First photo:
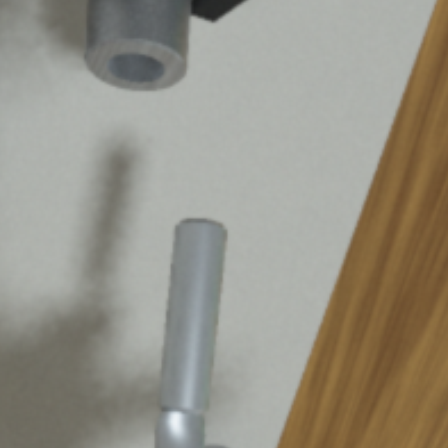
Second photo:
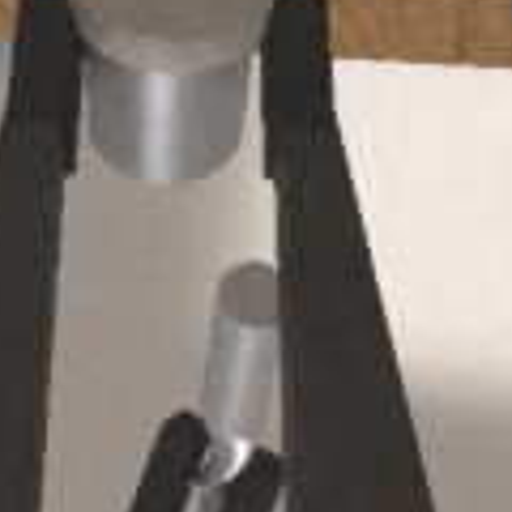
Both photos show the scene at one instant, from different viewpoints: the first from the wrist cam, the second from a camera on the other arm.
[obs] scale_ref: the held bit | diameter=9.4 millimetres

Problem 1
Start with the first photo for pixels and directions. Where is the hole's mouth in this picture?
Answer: (135, 68)

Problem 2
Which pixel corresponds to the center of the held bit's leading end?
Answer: (201, 223)

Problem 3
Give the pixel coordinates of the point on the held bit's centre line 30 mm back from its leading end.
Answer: (184, 396)

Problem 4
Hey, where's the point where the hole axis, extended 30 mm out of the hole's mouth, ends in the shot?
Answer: (125, 251)

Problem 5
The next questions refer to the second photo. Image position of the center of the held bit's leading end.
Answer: (256, 289)

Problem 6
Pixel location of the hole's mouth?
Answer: (165, 122)

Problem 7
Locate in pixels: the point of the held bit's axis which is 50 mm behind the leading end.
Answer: (222, 461)

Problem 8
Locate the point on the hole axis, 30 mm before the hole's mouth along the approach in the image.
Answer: (159, 273)

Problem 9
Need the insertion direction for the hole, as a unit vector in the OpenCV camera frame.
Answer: [0.03, -0.69, -0.73]

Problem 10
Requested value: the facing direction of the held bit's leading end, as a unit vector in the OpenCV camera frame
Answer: [0.05, -0.66, -0.75]

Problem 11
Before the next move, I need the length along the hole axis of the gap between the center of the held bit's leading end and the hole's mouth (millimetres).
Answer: 24.4 mm

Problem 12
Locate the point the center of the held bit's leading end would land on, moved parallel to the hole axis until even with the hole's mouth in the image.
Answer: (273, 166)

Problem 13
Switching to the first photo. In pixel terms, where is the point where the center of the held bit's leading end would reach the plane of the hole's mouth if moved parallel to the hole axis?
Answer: (212, 74)

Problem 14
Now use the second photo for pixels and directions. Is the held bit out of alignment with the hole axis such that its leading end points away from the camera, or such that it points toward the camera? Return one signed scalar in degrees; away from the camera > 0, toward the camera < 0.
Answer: -2

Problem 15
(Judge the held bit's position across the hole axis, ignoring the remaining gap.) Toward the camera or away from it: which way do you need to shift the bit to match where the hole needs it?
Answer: Away

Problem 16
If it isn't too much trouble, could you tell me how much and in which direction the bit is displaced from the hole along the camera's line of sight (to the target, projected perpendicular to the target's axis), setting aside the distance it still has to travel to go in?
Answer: 4.6 mm toward the camera

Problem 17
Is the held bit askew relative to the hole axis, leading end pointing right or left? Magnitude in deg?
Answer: right, 1 deg

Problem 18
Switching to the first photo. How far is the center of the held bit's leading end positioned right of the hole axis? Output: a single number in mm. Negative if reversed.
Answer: 13.0

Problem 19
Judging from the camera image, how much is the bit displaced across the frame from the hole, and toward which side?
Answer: 13.0 mm toward the right

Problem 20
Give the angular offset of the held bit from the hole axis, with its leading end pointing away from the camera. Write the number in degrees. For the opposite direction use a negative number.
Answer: -1
